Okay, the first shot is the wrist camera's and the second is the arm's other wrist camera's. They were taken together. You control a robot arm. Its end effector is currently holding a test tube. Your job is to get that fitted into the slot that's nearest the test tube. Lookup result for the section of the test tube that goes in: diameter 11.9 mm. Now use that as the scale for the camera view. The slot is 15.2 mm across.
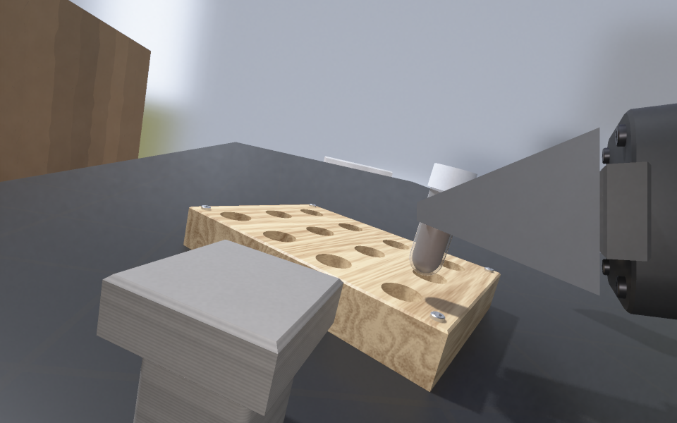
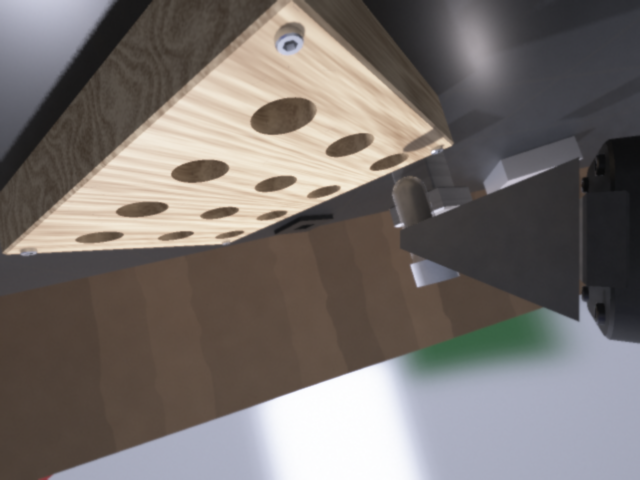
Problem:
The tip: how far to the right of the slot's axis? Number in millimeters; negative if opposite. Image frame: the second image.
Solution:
+4
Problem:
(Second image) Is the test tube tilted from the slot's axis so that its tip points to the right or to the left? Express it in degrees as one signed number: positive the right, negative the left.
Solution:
-1
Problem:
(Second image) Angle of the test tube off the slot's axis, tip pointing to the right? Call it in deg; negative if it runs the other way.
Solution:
-1
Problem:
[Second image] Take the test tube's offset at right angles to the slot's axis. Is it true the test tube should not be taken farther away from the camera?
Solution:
No
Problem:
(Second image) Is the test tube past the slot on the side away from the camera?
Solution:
No
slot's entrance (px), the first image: (401, 291)
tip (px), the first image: (421, 273)
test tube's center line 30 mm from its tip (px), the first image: (447, 192)
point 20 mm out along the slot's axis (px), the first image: (416, 239)
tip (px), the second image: (404, 178)
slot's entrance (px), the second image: (389, 162)
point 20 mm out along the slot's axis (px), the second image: (404, 212)
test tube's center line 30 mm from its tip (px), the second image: (430, 258)
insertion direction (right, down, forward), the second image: [-0.26, -0.96, 0.14]
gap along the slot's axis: 8 mm
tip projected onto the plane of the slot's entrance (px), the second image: (397, 156)
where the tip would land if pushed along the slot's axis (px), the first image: (415, 295)
